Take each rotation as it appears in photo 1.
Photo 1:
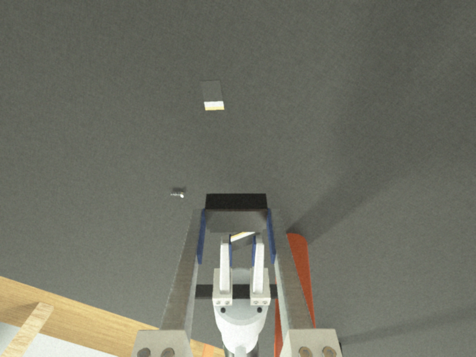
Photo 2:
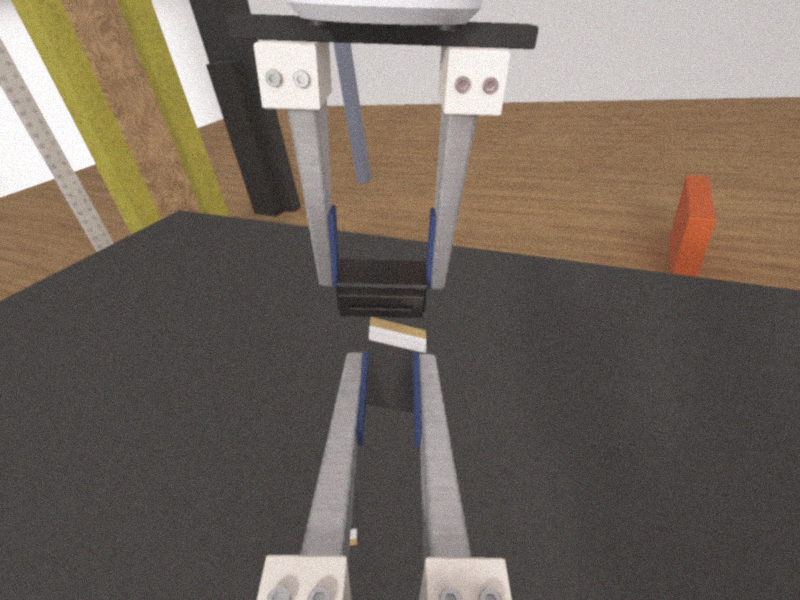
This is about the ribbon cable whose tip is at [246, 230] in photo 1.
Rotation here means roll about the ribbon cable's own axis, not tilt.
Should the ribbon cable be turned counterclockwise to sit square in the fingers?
no
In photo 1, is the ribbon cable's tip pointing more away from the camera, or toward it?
toward
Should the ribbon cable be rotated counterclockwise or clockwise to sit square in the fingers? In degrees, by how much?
clockwise, 22°
